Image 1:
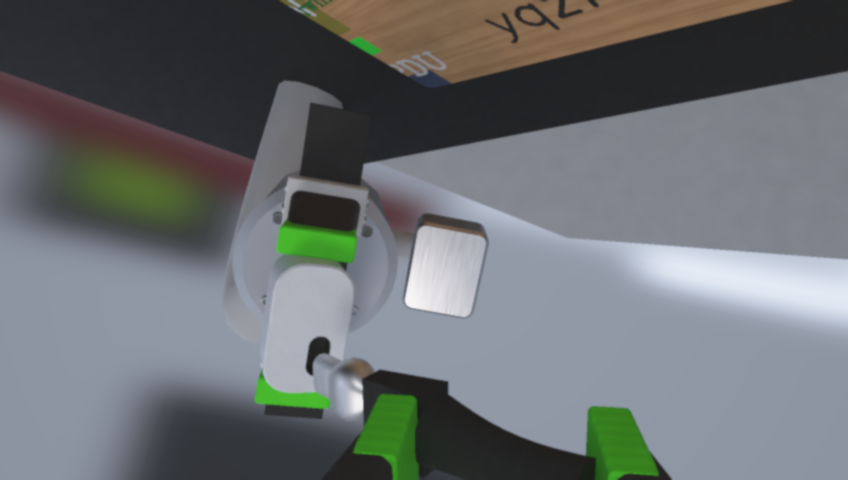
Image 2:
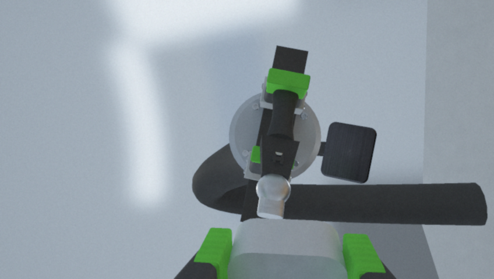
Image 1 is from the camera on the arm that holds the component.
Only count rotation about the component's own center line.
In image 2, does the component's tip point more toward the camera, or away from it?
Toward
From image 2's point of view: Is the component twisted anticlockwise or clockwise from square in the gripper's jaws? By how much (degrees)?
Anticlockwise, 2°
